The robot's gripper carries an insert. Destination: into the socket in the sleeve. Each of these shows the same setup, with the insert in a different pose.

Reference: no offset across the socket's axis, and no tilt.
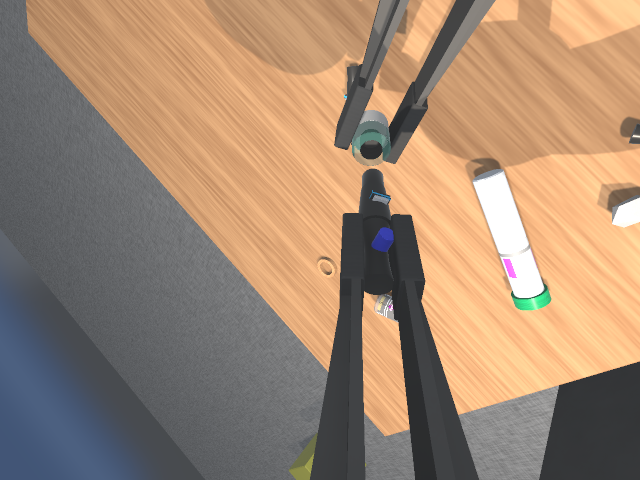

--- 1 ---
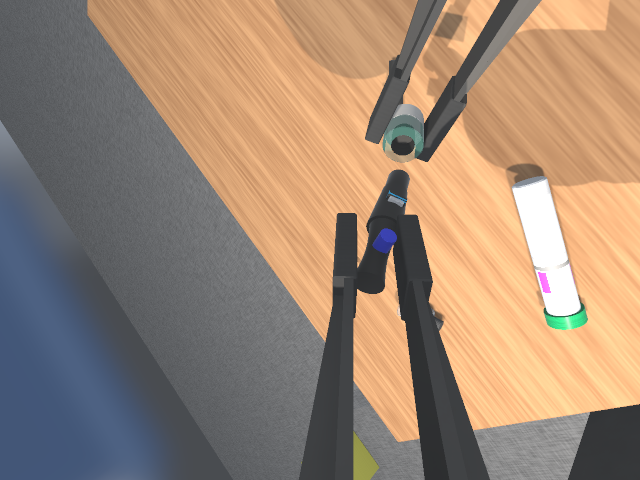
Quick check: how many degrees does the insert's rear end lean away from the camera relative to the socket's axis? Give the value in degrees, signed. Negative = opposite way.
0
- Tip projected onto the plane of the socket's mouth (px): (401, 154)
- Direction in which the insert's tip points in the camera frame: [0.30, -0.70, 0.65]
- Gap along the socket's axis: 20 mm

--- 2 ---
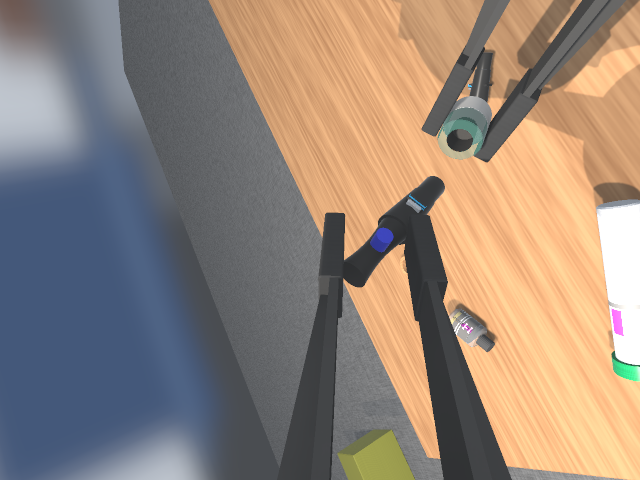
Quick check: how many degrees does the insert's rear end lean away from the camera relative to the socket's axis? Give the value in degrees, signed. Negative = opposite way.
2
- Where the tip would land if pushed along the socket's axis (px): (444, 163)
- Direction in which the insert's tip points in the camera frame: [0.62, -0.59, 0.51]
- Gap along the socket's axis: 18 mm

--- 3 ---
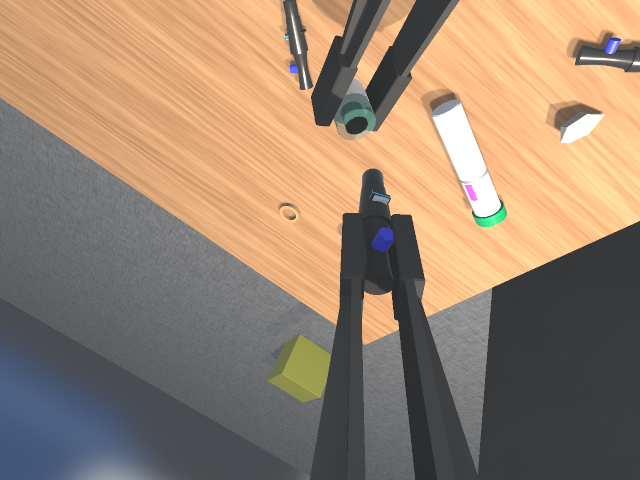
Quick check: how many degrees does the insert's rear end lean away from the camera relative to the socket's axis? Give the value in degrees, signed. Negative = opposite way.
-18
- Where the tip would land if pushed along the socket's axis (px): (357, 132)
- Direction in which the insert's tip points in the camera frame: [0.07, -0.72, 0.69]
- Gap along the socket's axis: 30 mm

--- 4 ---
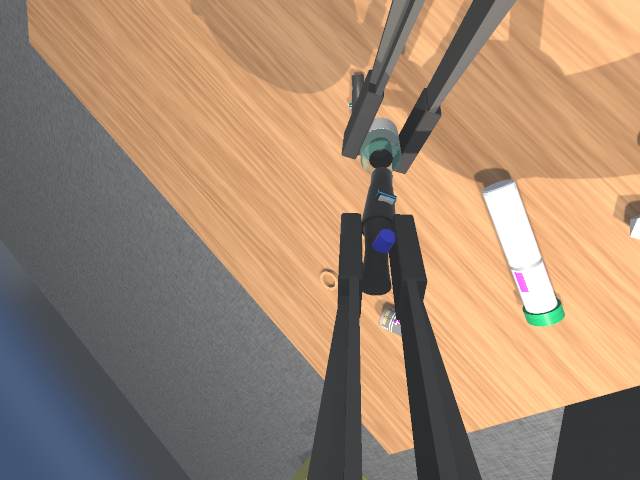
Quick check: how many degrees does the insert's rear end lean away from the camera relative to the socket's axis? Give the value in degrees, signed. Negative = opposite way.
2
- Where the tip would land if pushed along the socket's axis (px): (380, 162)
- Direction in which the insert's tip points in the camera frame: [0.15, -0.73, 0.66]
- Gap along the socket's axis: 12 mm
